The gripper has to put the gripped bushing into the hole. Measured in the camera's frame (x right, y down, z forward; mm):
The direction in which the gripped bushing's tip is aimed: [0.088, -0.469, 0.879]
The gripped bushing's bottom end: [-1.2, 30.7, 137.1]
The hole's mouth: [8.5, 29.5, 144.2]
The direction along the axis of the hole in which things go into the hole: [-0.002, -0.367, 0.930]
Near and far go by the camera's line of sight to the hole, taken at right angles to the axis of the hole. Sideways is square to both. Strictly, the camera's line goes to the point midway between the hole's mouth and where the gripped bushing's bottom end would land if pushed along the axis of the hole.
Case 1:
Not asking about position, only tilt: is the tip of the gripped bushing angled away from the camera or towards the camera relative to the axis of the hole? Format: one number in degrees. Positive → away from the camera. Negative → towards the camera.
-6

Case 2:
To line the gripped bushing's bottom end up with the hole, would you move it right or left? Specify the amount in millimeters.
Right, 9.6 mm

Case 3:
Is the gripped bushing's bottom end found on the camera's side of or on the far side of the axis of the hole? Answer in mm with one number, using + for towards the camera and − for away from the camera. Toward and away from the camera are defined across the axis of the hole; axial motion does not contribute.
1.9

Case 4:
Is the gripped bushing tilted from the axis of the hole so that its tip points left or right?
Right
